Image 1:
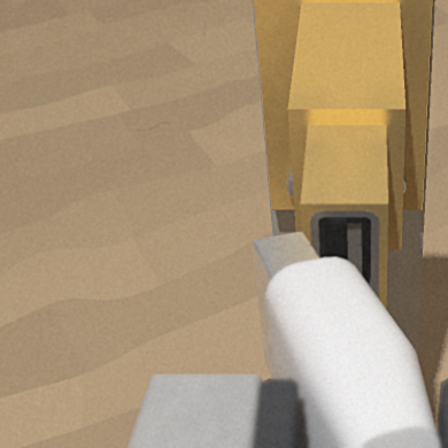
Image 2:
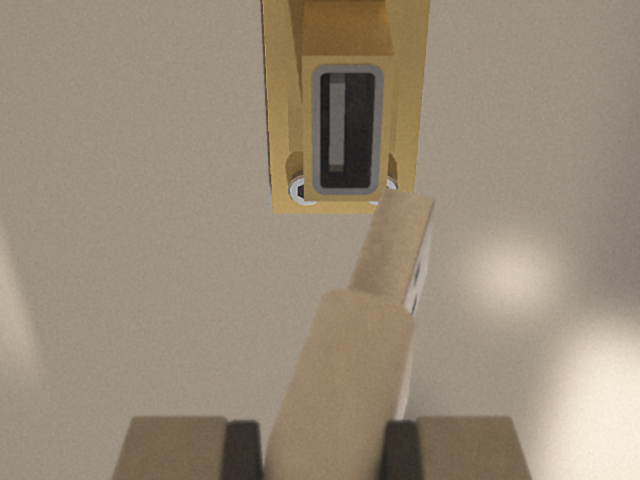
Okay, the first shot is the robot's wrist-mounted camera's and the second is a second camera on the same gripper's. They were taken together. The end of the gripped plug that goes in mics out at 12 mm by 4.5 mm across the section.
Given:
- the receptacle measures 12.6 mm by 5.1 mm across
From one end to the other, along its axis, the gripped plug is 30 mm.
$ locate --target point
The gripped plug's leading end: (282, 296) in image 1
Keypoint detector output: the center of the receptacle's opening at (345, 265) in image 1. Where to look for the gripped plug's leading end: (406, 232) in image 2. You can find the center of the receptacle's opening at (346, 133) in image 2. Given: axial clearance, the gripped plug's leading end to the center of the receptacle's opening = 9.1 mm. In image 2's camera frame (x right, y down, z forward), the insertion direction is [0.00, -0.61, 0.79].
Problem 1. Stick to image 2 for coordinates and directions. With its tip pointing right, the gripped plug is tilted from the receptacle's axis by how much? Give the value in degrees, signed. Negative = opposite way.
20
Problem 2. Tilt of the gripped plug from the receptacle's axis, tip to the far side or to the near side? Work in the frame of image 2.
near side
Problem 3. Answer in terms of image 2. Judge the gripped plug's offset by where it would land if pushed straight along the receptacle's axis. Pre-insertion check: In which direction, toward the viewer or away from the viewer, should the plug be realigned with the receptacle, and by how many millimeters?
Toward the viewer, 5.5 mm
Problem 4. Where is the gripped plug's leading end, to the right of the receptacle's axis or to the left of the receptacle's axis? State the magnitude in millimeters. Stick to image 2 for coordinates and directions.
right, 4.6 mm
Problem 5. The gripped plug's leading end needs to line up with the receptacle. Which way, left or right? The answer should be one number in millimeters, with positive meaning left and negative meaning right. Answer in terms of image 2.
4.6
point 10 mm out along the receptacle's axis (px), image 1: (343, 341)
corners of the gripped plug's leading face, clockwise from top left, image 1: (251, 238), (302, 230), (312, 350), (263, 361)
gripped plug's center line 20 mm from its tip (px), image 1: (348, 426)
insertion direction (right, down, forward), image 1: [0.00, -0.61, 0.79]
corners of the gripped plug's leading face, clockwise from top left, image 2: (383, 184), (435, 196), (427, 274), (381, 263)
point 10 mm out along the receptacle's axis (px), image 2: (349, 192)
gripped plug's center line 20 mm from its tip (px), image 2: (340, 438)
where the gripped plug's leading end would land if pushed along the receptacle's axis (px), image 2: (398, 176)
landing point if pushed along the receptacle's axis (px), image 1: (290, 228)
